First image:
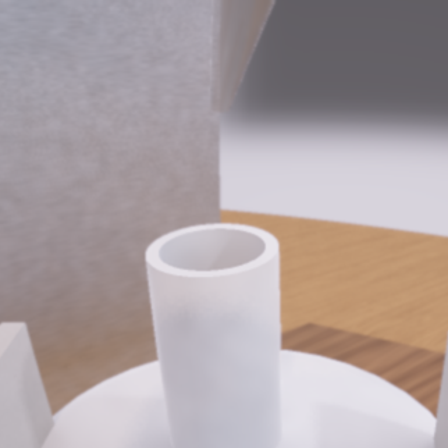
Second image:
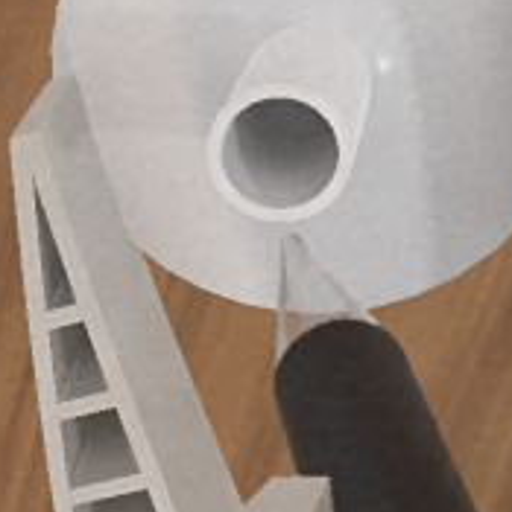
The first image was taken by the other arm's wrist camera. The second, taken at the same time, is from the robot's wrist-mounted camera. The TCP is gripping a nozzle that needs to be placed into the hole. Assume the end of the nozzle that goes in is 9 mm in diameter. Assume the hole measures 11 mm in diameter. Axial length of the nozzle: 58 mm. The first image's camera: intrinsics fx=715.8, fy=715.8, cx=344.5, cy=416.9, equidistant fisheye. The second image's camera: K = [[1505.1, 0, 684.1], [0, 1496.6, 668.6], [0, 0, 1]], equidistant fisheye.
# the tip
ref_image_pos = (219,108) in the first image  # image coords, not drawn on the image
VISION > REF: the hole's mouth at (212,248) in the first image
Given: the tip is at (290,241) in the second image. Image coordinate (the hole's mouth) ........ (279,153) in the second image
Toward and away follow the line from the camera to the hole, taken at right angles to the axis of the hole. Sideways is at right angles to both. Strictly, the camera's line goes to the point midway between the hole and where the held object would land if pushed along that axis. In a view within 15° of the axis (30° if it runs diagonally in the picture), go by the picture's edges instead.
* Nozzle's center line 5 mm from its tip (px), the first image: (230,57)
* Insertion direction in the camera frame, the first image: [-0.03, 0.80, 0.60]
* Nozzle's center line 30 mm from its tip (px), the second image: (358,427)
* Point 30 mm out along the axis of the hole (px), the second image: (229,279)
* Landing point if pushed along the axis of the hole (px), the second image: (309,182)
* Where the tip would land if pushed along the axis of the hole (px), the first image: (226,262)
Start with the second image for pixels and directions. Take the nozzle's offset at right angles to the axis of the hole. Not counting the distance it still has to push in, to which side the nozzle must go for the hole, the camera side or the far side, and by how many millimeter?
To the camera side, 2 mm.
